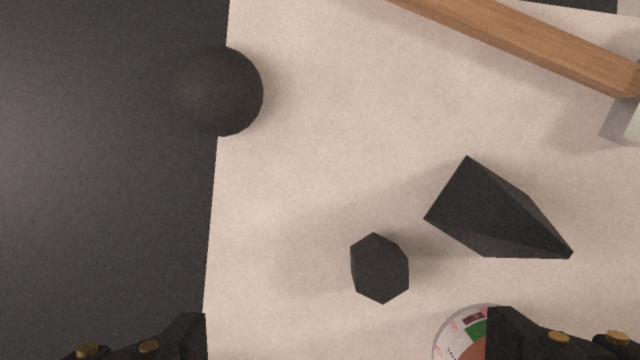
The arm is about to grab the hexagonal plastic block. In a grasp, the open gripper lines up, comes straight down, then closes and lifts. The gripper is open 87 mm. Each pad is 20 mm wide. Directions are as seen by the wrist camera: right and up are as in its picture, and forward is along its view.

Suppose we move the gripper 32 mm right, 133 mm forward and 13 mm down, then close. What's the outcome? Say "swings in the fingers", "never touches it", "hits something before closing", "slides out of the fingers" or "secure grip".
secure grip
